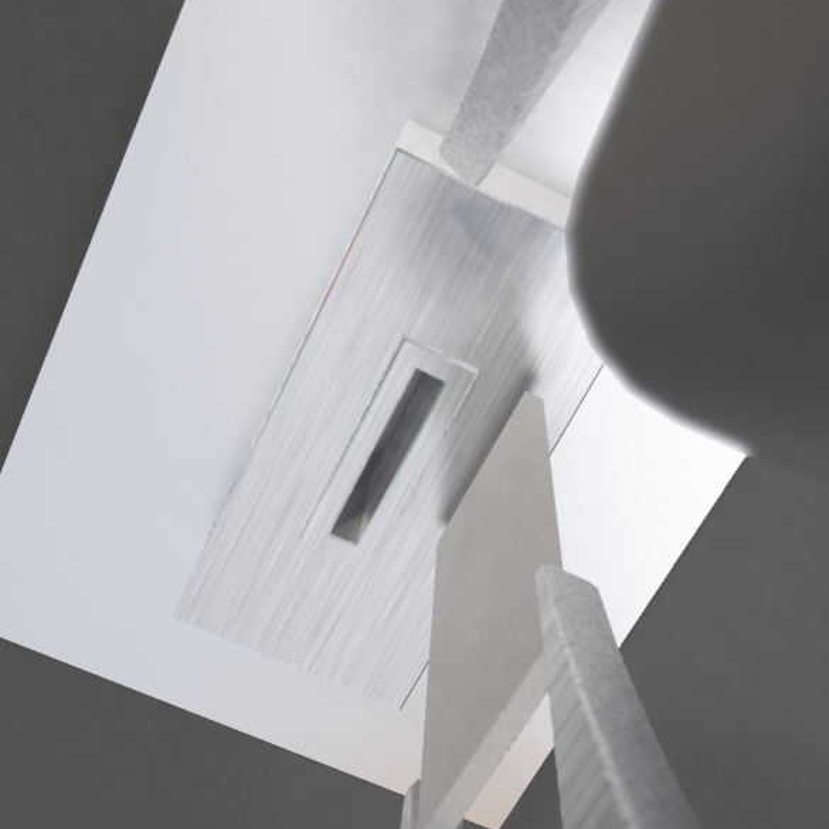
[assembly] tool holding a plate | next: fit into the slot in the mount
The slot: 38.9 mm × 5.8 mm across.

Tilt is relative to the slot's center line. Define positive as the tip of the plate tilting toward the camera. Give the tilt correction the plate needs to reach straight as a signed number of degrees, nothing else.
-3
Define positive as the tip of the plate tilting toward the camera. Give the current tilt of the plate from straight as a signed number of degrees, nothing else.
3
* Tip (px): (488, 472)
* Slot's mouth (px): (385, 460)
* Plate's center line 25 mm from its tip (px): (489, 551)
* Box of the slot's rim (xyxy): [329, 370, 444, 546]
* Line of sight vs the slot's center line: 28°
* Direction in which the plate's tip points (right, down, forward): [0.01, -0.38, 0.92]
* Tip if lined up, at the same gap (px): (384, 467)
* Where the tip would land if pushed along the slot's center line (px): (488, 465)
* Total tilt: 3°
